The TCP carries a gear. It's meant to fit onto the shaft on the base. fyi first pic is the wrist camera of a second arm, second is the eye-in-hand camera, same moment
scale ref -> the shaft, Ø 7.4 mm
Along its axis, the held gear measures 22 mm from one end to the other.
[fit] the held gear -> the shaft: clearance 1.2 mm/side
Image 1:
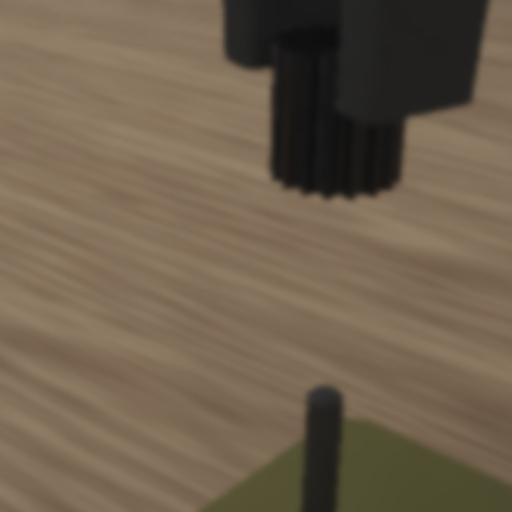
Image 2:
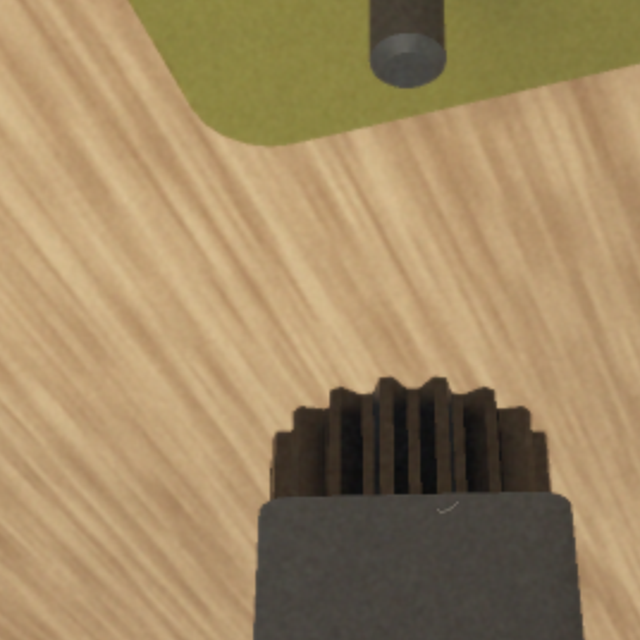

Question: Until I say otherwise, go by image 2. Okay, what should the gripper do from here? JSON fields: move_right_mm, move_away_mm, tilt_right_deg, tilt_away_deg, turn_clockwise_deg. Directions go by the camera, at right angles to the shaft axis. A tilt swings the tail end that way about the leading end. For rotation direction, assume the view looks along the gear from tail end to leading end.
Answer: {"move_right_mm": 0.7, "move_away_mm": 0.0, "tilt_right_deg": 0, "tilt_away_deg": 0, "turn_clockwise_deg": 0}
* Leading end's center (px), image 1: (335, 175)
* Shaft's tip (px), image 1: (325, 391)
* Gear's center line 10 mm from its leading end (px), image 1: (338, 117)
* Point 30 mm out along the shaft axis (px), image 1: (334, 248)
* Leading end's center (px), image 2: (409, 456)
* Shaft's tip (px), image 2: (408, 70)
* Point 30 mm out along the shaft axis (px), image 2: (414, 320)
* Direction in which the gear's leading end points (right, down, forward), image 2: [0.00, -0.80, 0.61]
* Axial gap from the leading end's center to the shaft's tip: 43.8 mm
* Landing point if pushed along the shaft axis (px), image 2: (400, 70)
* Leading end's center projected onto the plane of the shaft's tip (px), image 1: (322, 392)
